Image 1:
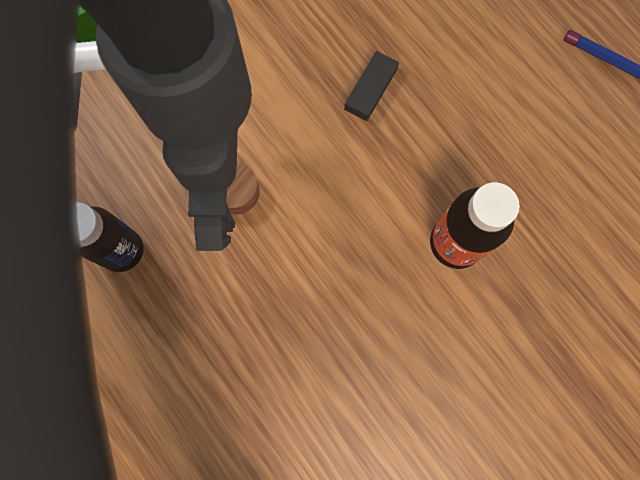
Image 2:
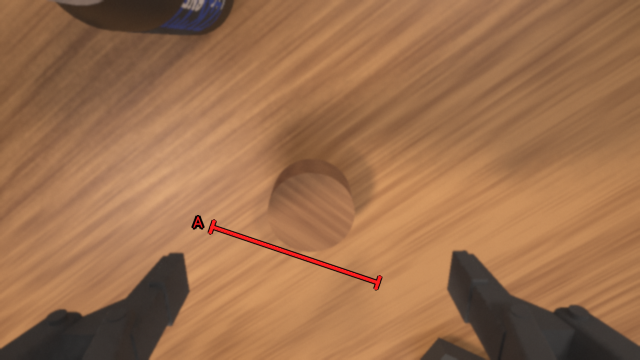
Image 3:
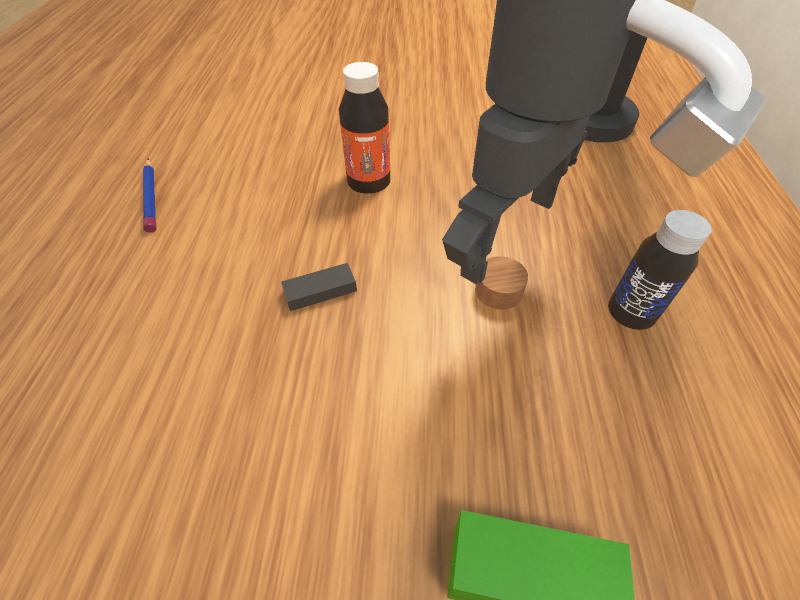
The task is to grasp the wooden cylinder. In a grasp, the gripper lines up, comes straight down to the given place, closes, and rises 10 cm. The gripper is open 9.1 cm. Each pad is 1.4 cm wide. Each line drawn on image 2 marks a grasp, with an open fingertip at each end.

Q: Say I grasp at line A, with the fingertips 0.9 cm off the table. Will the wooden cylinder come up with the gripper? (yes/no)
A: no
